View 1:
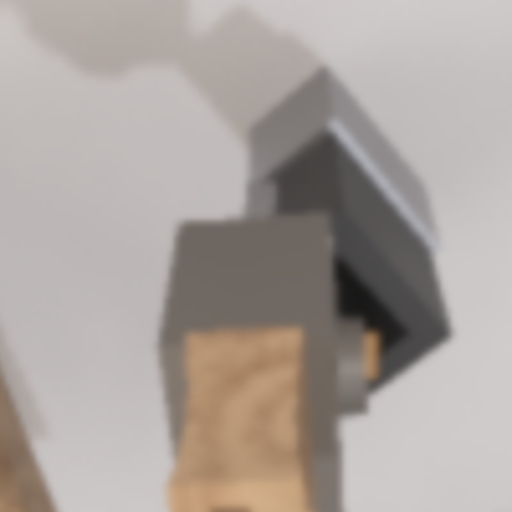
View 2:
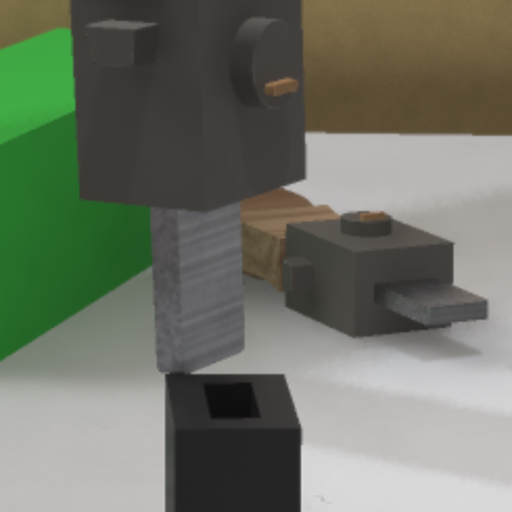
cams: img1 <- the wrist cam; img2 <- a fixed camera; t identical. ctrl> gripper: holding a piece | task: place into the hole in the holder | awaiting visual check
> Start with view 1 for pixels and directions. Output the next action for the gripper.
Swing the piece's tail end 2.2° to the right, pivoting on its tip. Turn it 35.7° anticlockwise, as seen from its tail end. Move the piece 10.7 mm to the right and 11.6 mm further from the camera. Then push it straight in.
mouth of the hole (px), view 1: (359, 306)
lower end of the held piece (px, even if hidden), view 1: (265, 230)
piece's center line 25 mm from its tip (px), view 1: (260, 328)
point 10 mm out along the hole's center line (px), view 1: (364, 344)
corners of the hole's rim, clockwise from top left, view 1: (306, 278), (339, 252), (411, 334), (377, 358)
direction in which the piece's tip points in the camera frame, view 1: [0.01, -0.62, 0.79]
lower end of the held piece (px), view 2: (201, 361)
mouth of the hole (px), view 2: (231, 400)
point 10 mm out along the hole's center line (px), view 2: (232, 311)
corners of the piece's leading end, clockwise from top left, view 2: (159, 372), (217, 348), (243, 351), (184, 375)
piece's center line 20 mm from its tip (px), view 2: (195, 187)
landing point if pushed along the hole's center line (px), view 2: (201, 364)
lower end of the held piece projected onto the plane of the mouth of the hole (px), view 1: (265, 229)
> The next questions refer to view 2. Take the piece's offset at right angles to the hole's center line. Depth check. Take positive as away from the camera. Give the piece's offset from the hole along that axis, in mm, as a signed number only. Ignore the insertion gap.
+15.5
